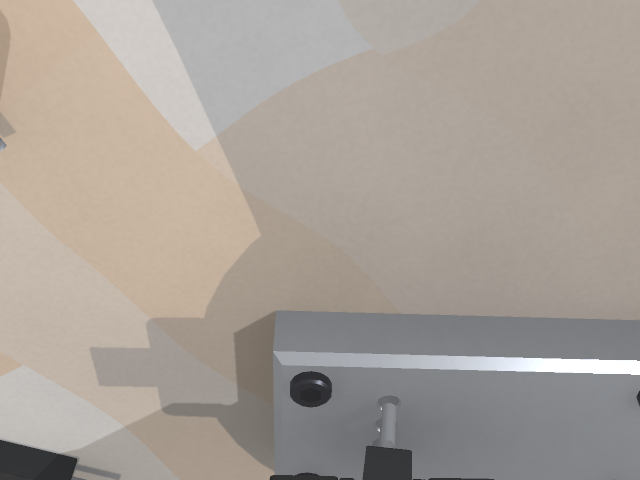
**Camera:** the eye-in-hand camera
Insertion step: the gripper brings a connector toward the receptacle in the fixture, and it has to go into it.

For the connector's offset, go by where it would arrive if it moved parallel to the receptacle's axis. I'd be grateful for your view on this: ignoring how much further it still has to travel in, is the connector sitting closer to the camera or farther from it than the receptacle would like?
closer
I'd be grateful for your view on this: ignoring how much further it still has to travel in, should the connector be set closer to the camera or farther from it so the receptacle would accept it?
farther
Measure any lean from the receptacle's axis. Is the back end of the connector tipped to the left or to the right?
left
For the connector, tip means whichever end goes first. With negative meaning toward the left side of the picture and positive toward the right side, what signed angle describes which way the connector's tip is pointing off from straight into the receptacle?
+6°
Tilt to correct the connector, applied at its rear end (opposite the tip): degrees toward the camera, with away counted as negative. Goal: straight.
3°
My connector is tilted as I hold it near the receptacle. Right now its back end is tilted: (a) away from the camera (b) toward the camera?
a
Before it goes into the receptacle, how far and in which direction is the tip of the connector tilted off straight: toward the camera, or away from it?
3° toward the camera
